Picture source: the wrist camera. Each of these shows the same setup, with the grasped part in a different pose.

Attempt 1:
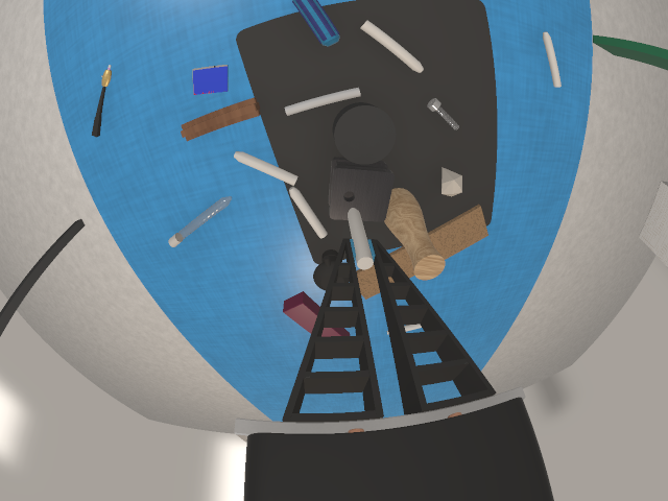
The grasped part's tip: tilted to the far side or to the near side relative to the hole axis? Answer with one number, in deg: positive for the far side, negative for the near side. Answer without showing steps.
0
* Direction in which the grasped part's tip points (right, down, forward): [-0.06, -0.61, 0.79]

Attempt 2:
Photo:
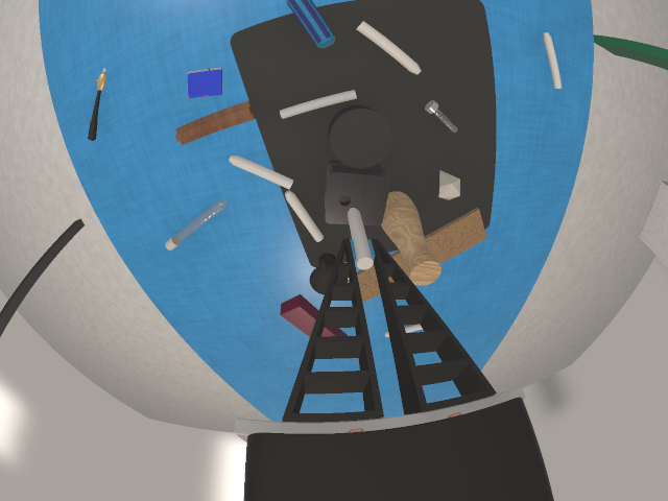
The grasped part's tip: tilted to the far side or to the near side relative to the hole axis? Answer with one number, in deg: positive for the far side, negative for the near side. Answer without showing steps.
0
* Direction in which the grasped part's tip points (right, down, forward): [-0.06, -0.62, 0.78]

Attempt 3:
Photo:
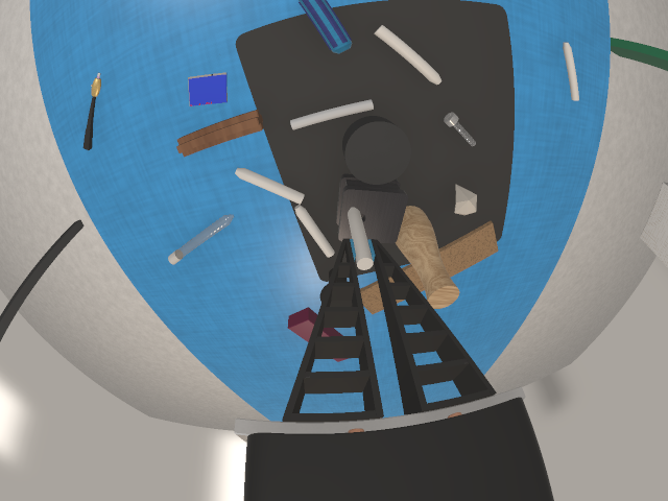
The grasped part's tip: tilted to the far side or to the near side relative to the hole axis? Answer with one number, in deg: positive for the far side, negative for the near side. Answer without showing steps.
0
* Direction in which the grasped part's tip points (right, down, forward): [-0.05, -0.63, 0.78]

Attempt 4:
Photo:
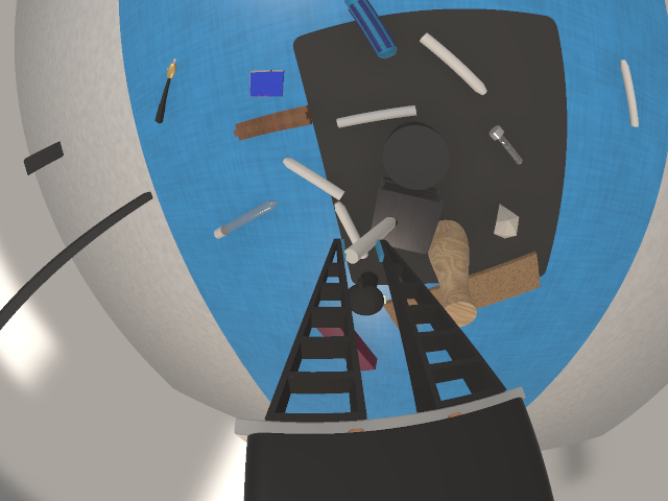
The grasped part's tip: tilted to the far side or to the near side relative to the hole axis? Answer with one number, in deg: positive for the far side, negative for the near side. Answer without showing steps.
4
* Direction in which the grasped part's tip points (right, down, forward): [0.56, -0.42, 0.71]

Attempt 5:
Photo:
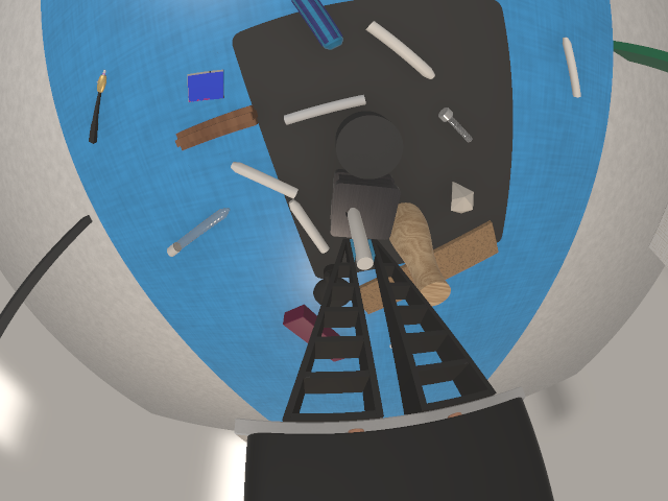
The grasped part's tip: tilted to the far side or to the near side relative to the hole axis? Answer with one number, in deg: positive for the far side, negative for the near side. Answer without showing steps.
-1
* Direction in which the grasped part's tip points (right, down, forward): [-0.06, -0.62, 0.78]

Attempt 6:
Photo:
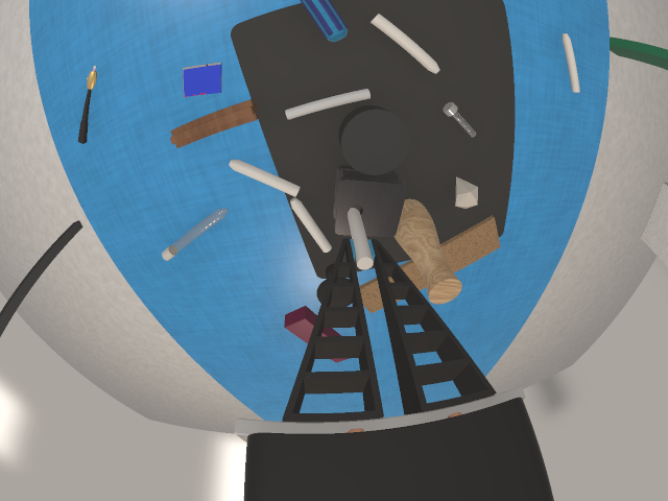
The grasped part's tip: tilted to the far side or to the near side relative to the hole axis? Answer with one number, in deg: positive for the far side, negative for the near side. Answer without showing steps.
0
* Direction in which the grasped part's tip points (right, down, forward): [-0.06, -0.62, 0.78]
